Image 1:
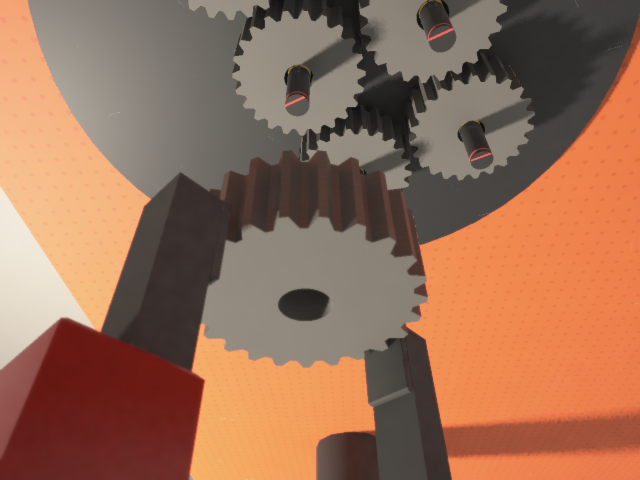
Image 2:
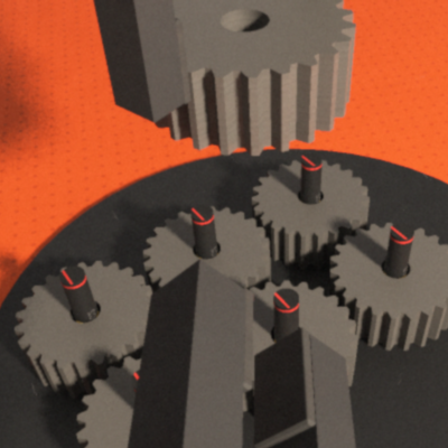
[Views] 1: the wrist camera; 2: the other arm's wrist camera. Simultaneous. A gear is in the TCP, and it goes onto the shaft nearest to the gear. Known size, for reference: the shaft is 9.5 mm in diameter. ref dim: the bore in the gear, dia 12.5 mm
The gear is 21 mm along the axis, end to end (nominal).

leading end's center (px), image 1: (305, 238)
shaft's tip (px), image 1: (297, 105)
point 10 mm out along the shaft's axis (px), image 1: (296, 119)
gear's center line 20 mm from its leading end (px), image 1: (305, 300)
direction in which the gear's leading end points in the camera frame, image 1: [-0.01, -0.72, 0.70]
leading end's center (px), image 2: (248, 94)
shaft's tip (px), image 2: (286, 297)
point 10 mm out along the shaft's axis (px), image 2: (286, 279)
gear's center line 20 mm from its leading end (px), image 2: (245, 25)
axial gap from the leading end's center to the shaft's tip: 83.2 mm
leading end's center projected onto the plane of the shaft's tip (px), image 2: (258, 290)
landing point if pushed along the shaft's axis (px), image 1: (310, 82)

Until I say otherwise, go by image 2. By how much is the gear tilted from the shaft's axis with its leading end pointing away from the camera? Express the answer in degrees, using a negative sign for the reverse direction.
-1

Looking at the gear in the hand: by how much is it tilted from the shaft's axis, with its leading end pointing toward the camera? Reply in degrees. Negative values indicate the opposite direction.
1

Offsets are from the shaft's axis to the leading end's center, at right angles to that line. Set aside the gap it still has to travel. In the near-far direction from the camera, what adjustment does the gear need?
Move it nearer the camera.
